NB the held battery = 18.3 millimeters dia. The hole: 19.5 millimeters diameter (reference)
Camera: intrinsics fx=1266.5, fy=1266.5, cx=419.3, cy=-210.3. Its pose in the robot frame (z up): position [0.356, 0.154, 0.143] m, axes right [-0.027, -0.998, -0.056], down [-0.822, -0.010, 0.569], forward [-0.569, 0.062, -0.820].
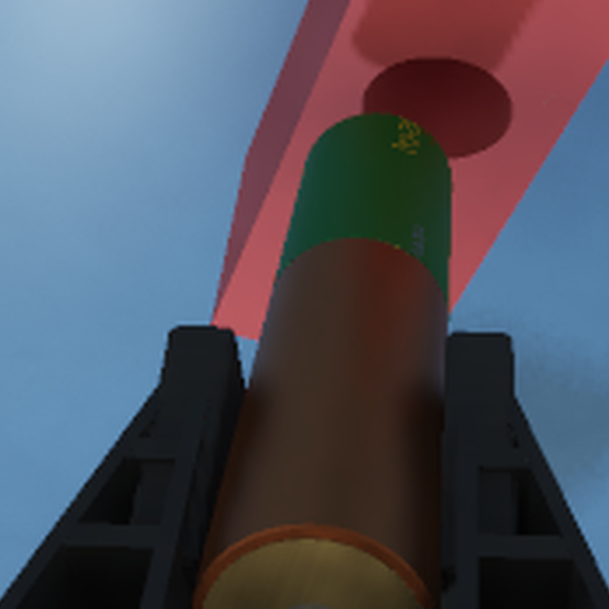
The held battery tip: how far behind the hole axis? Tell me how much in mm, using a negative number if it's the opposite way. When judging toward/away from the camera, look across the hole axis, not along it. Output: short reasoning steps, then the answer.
Tip at (377, 180), hole at (437, 110)
Gap along the axis ≈ 11.2 mm
Pushed straight in, it lands at (384, 109)
Its miss has a component of 3.6 px away from the viewer
Scale that way ≈ 5.24 px/mm
Offset = 3.6 / 5.24 = 0.7 mm
Final answer: 0.7
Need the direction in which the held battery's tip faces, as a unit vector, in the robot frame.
[-0.39, 0.02, -0.92]
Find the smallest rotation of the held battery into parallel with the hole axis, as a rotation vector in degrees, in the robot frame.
[-1, -23, 0]
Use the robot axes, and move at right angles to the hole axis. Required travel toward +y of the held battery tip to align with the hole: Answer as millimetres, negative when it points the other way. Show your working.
Move to the right ≈ 6.8 mm, along [-0.08, -1.00, 0.00]
Move away from the viewer ≈ -0.7 mm, along [-1.00, 0.08, 0.00]
y: 6.8 × -1.0 + -0.7 × 0.08 = -6.9 mm
Final answer: -6.9
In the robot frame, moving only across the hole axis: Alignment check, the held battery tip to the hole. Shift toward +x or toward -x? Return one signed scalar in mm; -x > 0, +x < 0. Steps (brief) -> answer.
Move to the right ≈ 6.8 mm, along [-0.08, -1.00, 0.00]
Move away from the viewer ≈ -0.7 mm, along [-1.00, 0.08, 0.00]
x: 6.8 × -0.08 + -0.7 × -1.0 = 0.2 mm
Final answer: -0.2
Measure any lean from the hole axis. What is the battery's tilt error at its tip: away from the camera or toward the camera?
The tip is off by 23° away from the camera.
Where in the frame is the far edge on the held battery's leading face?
(372, 248)
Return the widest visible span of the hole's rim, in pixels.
151 px
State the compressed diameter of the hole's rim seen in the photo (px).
101 px
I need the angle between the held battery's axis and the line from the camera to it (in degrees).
29°
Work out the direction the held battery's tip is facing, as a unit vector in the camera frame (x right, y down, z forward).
[0.04, -0.20, 0.98]
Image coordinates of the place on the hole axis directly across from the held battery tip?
(433, 181)
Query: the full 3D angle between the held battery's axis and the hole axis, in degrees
23°
